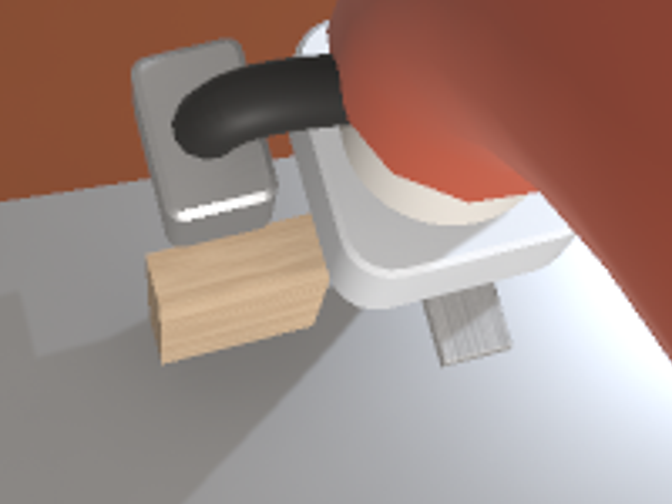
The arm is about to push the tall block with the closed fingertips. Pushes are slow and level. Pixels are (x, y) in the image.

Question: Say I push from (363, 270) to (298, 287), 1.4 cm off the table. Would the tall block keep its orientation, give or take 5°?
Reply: Yes.
